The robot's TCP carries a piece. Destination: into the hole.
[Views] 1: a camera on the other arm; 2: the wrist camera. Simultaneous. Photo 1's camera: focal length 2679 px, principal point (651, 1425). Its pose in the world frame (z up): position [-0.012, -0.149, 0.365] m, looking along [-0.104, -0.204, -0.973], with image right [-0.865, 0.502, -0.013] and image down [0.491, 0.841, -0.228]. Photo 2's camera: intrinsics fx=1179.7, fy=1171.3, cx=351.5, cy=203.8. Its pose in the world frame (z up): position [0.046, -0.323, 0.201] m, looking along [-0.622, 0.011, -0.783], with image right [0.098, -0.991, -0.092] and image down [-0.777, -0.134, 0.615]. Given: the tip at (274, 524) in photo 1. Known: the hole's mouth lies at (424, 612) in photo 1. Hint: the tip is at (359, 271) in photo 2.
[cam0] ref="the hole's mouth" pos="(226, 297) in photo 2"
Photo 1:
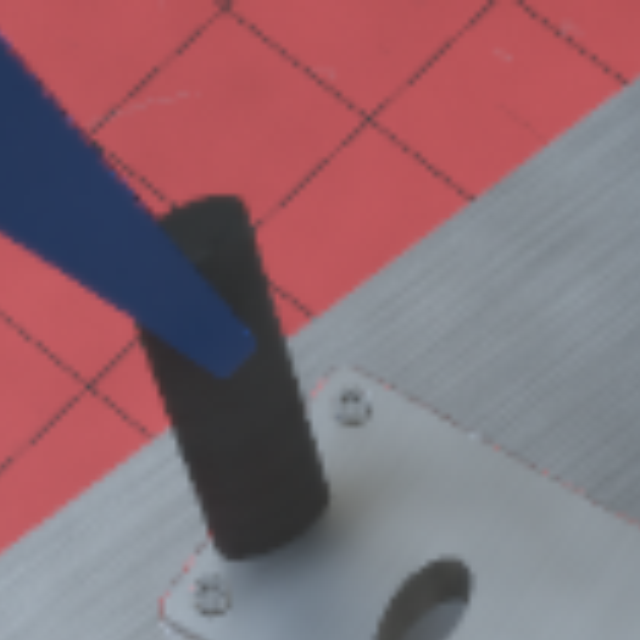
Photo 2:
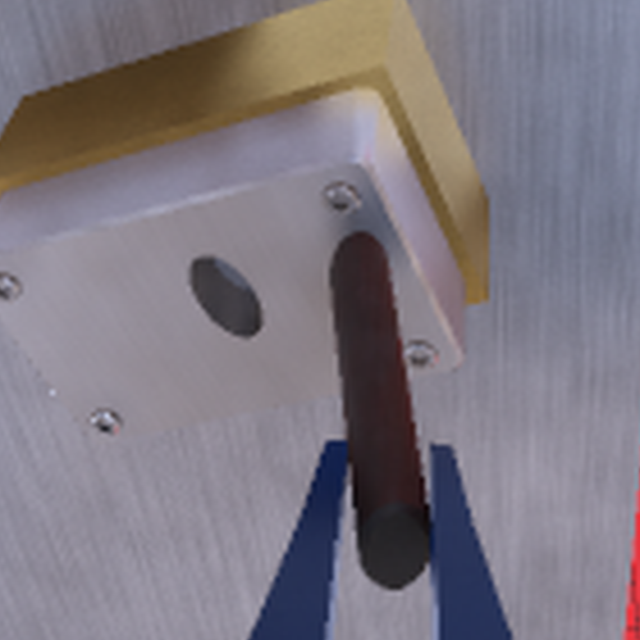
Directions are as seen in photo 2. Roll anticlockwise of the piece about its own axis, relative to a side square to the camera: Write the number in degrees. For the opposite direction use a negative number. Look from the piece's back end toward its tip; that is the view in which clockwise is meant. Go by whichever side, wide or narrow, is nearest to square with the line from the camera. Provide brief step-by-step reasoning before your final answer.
Across its tip, its midline runs from (334, 273) to (383, 270)
Square to the camera, that would run from (334, 274) to (383, 268)
So it's rolled about 5° clockwise
Answer: -5
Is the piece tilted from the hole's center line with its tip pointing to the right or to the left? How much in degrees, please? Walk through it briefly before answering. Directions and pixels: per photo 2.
Tip at (359, 271)
30 mm back along its center line: (382, 450)
If it were straight, that would be at (335, 446)
The difference has a component of 47.4 px to the right
At about 8.84 px/mm, that's 47.4 / 8.84 = 5.4 mm
Its back end leans asin(5.4 / 30) = 10° that way, so its tip points to the left
Answer: left, 10 degrees
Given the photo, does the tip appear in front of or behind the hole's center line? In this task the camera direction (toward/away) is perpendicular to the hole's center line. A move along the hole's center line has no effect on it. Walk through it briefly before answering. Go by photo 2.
Photo 2: tip at (359, 271), hole at (226, 297)
Photo 1: tip at (274, 524), hole at (424, 612)
Let g be the gap along the axis, d the offset away from photo 2's camera, and s the offset to the right in photo 2
s ≈ 16.9 mm
In photo 2 it looks -7.6 mm out along the axis: 0.7 g + 0.72 d - 0.05 s = -7.6
In photo 1 it looks -15.5 mm across the axis (right is positive): 0.96 d - 0.26 s = -15.5
Solving: g = 2.2 mm, d = -11.6 mm
Answer: in front
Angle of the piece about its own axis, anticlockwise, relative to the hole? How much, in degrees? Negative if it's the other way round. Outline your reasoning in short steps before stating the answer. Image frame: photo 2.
Across its tip, its midline runs from (334, 273) to (383, 270)
Matched to the hole, that would run from (336, 279) to (381, 263)
So it's rolled about 22° clockwise
Answer: -22
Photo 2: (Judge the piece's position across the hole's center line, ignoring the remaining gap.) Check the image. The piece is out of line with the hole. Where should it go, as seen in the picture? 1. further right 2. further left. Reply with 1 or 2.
2
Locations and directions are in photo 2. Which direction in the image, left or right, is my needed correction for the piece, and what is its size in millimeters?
Left, 16.9 mm
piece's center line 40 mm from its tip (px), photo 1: (187, 258)
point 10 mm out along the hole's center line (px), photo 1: (415, 566)
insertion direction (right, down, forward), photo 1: [0.01, 0.23, 0.97]
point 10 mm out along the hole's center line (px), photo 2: (213, 348)
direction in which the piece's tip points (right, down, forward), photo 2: [-0.09, -0.64, 0.77]
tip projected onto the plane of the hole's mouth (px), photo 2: (360, 261)
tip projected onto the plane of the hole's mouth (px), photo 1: (277, 534)
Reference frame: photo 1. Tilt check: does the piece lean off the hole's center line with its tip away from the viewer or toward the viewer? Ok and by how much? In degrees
toward, 10 degrees
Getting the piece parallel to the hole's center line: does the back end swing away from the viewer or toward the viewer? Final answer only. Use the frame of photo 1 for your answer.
toward
